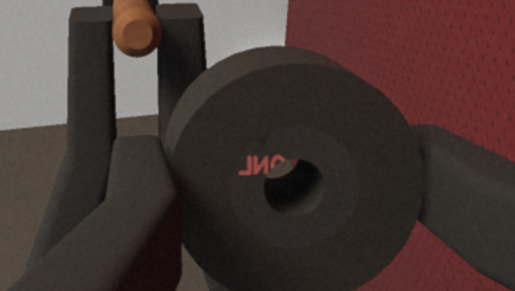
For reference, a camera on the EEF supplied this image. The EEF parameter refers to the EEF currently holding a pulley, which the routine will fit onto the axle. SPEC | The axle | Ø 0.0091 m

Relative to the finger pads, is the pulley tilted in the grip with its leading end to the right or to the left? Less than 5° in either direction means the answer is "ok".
ok

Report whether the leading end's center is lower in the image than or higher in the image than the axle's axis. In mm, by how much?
21.7 mm lower
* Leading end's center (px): x=272, y=152
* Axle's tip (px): x=137, y=34
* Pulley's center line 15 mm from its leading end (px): x=288, y=178
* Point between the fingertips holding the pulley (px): x=277, y=169
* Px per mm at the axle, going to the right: 5.5

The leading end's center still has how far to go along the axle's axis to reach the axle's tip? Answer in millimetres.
Hard to tell when looking along the axis: roughly 0 to 11 mm. A look from the side would settle it.
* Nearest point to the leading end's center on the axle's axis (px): x=137, y=35
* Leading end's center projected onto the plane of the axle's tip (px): x=271, y=150
